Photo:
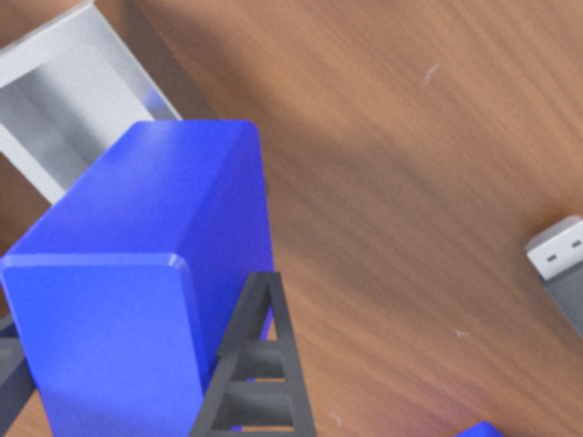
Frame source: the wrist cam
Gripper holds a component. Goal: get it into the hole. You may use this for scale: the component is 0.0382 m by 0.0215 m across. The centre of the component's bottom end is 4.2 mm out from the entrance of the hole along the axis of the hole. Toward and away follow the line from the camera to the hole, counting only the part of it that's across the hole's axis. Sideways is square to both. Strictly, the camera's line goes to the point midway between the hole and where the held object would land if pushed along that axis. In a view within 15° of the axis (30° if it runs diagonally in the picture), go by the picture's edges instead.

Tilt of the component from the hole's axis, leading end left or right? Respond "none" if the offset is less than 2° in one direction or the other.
right

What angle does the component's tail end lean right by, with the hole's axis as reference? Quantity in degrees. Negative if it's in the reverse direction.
-4

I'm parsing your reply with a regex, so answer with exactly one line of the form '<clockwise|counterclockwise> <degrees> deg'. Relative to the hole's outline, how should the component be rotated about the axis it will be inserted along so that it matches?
counterclockwise 27 deg

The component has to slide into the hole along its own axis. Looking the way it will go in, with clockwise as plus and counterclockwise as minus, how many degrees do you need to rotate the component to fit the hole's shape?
-27°

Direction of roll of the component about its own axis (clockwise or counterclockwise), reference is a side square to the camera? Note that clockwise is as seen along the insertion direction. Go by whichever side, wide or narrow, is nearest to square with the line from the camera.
counterclockwise

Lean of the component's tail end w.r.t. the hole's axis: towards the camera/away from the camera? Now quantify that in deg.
towards, 2°

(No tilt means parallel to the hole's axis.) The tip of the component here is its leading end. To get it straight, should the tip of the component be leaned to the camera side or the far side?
Lean it 2° to the camera side.

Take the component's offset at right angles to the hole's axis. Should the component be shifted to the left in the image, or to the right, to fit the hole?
It should be shifted to the left.

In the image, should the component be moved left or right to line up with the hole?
Left

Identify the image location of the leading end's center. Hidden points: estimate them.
[209, 218]

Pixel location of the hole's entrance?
[113, 162]

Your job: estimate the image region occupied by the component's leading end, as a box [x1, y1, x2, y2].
[135, 123, 274, 302]

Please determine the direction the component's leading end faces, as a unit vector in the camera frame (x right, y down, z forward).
[-0.04, -0.47, 0.88]

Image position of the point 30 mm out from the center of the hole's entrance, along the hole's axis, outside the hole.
[50, 259]

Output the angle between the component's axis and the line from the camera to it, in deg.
32°

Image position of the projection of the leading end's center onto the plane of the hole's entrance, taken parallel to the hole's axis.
[213, 206]
